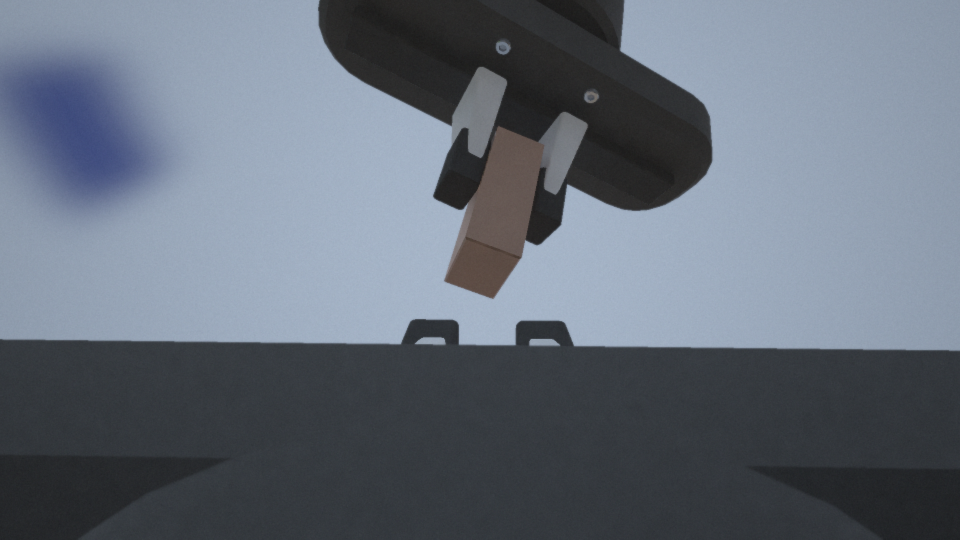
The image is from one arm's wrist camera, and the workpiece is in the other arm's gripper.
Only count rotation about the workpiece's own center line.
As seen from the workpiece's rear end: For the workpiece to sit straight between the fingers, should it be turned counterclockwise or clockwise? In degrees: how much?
counterclockwise, 7°
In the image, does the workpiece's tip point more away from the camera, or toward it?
toward
